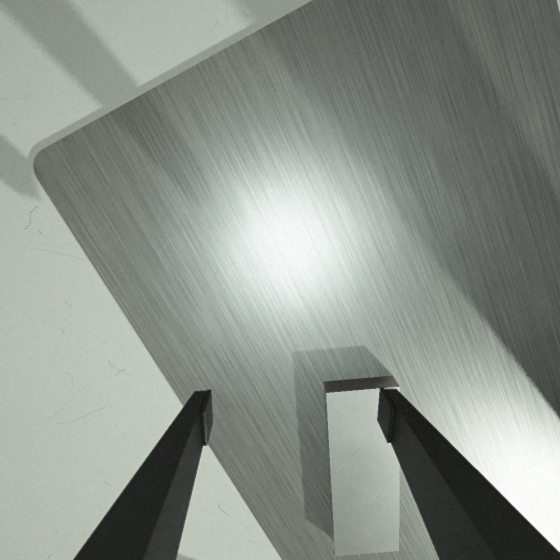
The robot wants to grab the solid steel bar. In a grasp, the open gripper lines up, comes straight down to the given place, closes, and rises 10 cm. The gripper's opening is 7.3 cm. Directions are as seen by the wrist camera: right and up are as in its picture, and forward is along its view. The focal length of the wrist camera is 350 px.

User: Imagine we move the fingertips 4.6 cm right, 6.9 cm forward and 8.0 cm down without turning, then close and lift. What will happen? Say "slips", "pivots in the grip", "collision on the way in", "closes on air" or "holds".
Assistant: holds
